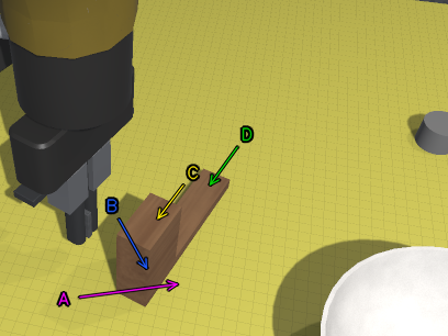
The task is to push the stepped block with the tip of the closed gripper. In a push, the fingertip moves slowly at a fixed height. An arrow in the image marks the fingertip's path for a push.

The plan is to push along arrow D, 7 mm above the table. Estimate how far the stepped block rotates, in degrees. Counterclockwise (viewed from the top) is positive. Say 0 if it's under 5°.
0
